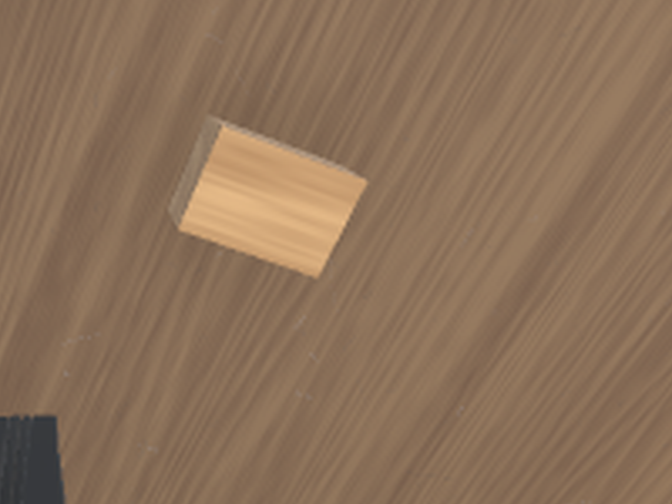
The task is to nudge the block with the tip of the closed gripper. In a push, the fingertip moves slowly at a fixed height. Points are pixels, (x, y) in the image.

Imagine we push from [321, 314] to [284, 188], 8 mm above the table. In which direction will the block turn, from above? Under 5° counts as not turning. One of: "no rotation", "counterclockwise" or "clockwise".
counterclockwise
